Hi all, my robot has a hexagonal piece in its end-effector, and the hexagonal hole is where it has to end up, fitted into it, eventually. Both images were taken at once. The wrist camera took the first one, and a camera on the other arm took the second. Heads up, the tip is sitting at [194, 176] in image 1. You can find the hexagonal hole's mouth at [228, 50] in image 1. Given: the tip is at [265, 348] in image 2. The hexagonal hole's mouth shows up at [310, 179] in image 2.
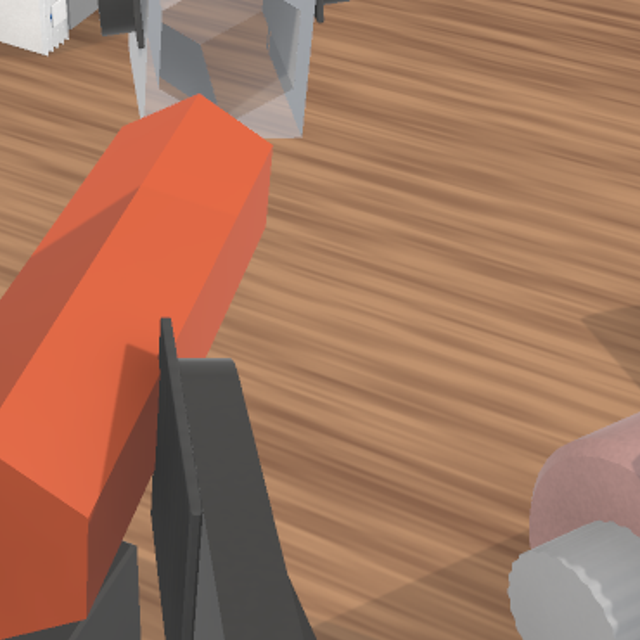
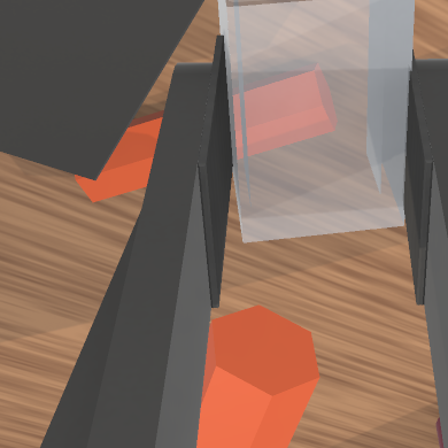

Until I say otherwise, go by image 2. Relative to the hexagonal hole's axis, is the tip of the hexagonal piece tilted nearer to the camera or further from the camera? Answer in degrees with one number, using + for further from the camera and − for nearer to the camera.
0
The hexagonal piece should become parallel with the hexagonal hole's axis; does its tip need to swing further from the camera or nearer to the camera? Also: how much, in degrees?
0°
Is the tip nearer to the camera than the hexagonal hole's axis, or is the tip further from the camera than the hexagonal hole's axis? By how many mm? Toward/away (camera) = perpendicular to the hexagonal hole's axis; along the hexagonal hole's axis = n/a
further, 1.8 mm
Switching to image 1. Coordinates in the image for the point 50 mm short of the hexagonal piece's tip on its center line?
[47, 432]
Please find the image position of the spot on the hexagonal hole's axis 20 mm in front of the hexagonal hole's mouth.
[248, 110]
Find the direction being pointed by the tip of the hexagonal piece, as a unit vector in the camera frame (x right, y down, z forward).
[0.31, -0.55, 0.77]
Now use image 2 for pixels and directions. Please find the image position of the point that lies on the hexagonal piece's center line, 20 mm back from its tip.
[230, 434]
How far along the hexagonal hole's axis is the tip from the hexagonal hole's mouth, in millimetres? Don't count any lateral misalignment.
32.4 mm
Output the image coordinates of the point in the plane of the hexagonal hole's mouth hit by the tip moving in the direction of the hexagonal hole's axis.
[255, 174]
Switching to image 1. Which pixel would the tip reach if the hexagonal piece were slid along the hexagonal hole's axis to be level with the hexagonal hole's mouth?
[170, 70]
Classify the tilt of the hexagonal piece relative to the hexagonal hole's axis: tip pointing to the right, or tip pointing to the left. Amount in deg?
right, 18°
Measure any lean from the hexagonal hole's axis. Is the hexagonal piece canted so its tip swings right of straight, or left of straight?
Right
